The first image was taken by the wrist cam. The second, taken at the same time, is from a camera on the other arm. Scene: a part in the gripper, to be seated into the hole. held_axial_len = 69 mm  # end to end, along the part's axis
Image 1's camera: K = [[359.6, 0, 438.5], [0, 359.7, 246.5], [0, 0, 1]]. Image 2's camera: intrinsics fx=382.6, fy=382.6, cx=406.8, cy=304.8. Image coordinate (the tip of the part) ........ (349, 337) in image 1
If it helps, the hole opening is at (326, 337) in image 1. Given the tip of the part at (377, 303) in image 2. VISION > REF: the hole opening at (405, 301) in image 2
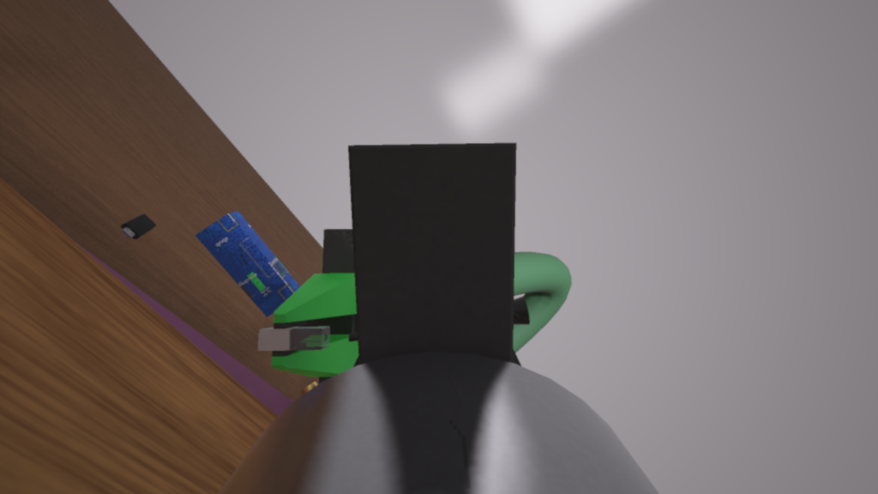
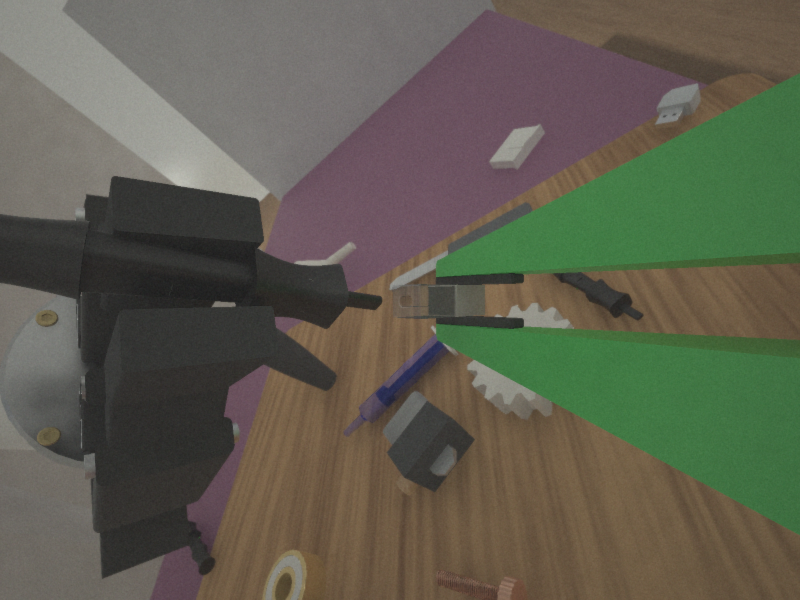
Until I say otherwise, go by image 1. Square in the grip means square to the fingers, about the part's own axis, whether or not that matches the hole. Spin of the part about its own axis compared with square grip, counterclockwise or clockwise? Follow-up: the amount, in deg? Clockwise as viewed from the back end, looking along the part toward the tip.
18° counterclockwise

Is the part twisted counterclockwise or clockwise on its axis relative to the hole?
Counterclockwise

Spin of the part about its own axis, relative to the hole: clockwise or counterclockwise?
Counterclockwise

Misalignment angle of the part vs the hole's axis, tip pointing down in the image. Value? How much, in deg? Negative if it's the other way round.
8

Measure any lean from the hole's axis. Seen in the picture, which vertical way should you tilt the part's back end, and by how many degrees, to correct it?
Down, 8°

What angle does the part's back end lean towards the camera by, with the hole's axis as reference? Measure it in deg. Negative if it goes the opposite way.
4

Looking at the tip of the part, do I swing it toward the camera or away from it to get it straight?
Toward
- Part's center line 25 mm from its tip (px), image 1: (412, 327)
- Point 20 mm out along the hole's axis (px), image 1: (378, 337)
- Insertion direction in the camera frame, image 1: [-1.00, 0.01, 0.00]
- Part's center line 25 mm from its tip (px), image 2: (259, 286)
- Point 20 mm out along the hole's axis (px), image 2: (328, 303)
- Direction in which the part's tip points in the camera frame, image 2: [0.78, 0.12, 0.62]
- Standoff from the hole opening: 8.8 mm
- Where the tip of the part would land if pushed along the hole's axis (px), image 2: (408, 302)
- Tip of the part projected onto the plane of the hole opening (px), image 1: (327, 337)
